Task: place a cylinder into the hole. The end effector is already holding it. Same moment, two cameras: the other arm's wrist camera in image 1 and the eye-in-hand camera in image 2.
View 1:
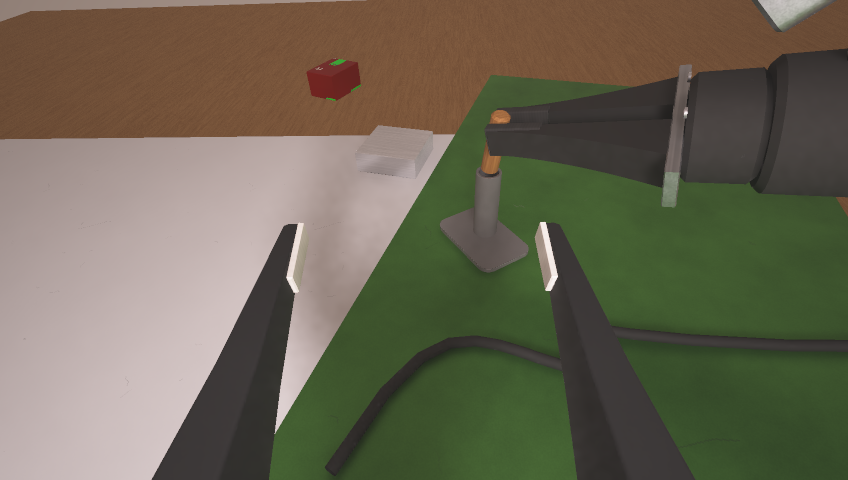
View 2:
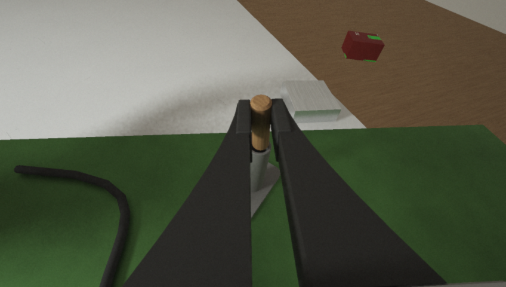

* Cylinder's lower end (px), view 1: (489, 169)
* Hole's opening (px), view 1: (488, 171)
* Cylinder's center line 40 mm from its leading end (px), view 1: (500, 118)
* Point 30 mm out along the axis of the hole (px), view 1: (491, 130)
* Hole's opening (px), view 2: (259, 145)
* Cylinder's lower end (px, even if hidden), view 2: (260, 144)
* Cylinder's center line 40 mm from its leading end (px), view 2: (261, 104)
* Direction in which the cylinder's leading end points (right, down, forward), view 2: [0.00, 0.53, 0.85]
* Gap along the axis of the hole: 1.0 mm
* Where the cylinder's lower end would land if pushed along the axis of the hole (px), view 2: (260, 144)
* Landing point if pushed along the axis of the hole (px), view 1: (489, 170)
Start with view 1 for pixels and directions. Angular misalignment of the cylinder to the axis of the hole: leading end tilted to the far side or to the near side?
Far side
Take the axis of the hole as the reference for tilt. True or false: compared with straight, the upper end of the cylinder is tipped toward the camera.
True
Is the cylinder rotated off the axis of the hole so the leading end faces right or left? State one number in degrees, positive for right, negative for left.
-6
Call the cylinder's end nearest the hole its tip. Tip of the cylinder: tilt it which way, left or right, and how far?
6° to the right
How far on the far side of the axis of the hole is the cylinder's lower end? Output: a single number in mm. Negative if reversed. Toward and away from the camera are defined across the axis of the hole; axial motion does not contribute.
0.7
